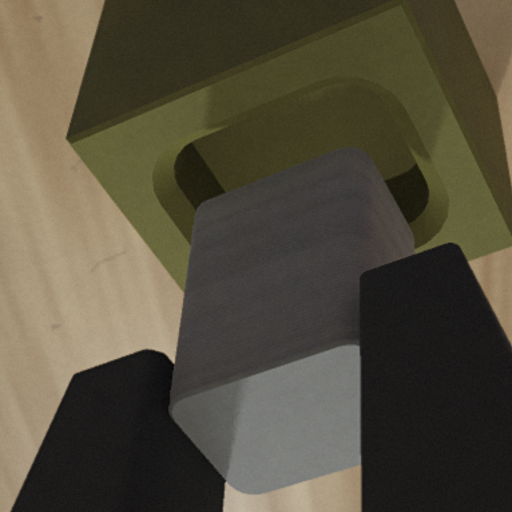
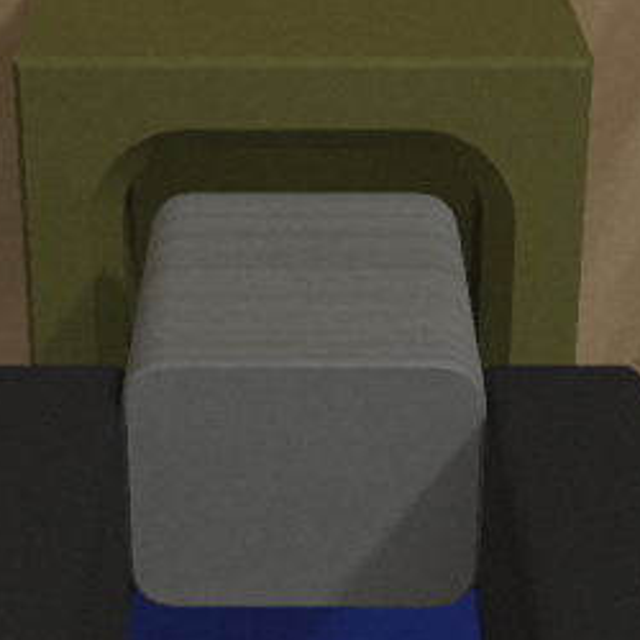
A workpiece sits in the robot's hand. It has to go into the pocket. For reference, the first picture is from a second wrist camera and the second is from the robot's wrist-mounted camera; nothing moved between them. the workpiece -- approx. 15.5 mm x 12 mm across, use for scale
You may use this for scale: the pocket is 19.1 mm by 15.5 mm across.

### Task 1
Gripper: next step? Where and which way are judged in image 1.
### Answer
It's lined up and straight, so slide it straight in.
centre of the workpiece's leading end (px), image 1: (305, 226)
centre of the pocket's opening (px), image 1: (302, 196)
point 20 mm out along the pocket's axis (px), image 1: (295, 371)
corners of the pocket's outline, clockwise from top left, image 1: (154, 167), (368, 80), (443, 224), (246, 294)
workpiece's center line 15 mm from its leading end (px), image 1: (301, 358)
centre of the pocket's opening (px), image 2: (302, 298)
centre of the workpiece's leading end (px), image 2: (304, 302)
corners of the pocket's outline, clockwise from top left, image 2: (117, 158), (487, 158), (477, 431), (128, 431)
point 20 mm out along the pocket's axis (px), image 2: (302, 466)
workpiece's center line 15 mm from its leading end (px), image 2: (304, 426)
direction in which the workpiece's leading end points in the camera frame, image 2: [0.00, -0.45, 0.89]
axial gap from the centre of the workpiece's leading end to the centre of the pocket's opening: 2.8 mm
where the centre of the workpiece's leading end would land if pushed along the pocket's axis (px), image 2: (304, 281)
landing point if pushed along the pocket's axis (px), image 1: (306, 204)
